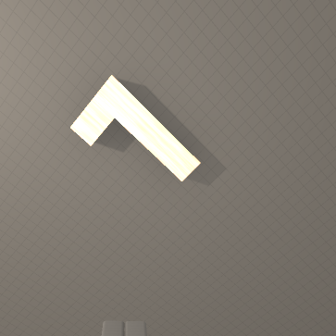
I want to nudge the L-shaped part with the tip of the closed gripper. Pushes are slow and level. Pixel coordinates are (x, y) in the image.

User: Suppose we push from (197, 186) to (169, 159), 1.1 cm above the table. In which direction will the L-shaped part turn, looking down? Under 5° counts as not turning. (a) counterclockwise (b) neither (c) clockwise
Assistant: b
